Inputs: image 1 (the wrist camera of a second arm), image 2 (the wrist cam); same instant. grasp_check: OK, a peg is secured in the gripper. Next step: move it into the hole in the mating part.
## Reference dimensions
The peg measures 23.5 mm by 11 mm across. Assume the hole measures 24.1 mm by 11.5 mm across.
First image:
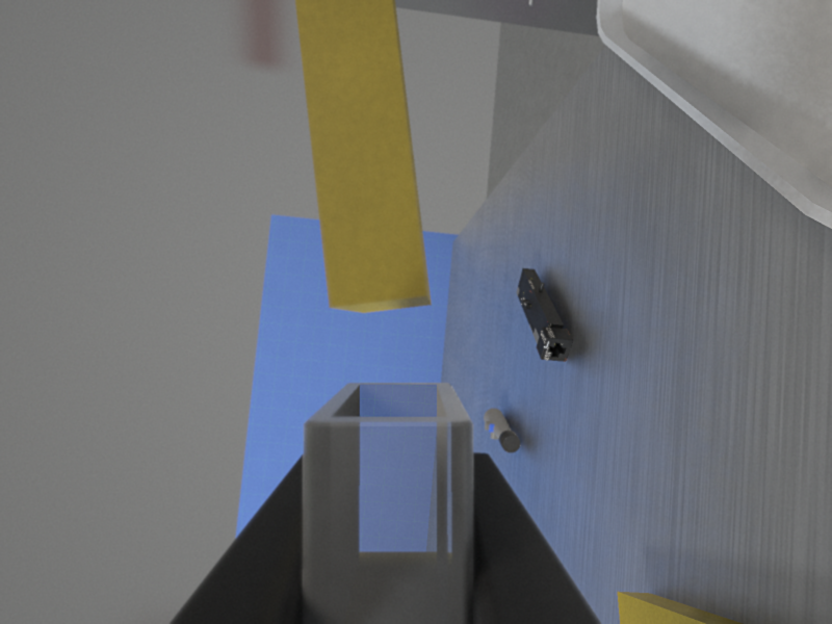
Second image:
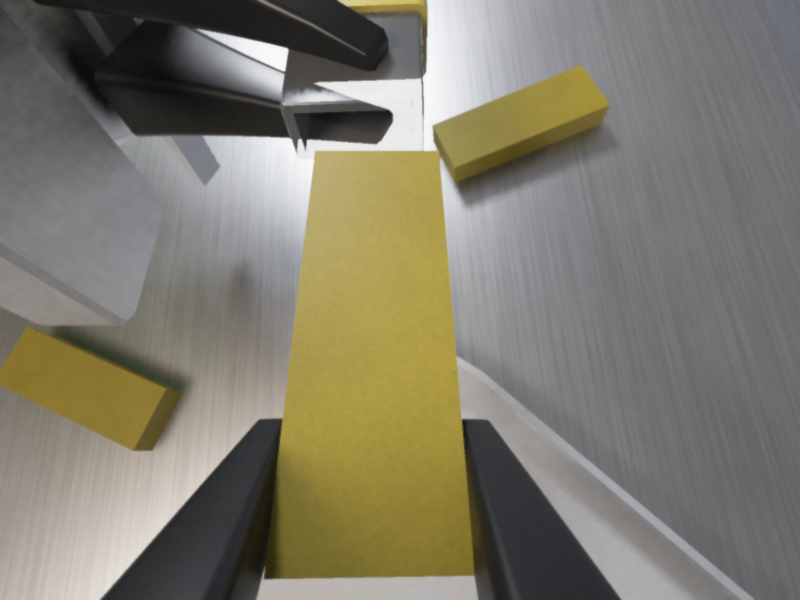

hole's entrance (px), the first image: (394, 397)
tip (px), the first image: (389, 306)
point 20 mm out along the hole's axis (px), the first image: (394, 237)
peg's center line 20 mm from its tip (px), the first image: (372, 161)
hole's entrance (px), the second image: (356, 132)
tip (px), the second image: (377, 172)
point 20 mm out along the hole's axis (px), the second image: (352, 211)
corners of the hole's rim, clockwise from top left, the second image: (293, 113), (412, 109), (413, 150), (305, 153)
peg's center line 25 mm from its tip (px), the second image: (376, 276)
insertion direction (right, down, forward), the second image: [0.00, -0.91, 0.41]
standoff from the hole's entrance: 11.5 mm
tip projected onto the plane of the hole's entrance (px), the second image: (378, 128)
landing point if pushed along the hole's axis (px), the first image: (389, 391)
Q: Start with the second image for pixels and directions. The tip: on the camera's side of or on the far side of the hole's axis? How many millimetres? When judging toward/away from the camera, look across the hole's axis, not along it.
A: 1.5 mm to the camera's side
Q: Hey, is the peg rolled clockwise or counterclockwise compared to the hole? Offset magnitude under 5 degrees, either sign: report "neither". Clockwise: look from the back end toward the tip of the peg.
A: neither
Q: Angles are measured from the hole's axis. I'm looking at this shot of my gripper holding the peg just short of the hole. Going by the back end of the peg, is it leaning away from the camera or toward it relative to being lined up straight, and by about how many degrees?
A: Toward the camera, 7°
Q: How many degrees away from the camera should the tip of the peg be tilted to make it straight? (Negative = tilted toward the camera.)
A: -7°
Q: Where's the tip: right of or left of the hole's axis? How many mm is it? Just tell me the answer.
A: 4.7 mm right
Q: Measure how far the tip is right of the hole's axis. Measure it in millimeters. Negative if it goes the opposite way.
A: 4.7
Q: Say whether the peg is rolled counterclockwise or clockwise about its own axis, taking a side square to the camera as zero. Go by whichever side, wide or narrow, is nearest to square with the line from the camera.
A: counterclockwise
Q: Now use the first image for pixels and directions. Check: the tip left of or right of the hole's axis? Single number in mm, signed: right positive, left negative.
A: -0.7
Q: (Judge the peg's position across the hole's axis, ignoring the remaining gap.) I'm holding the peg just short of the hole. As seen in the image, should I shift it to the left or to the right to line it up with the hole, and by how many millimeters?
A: To the right, 0.7 mm
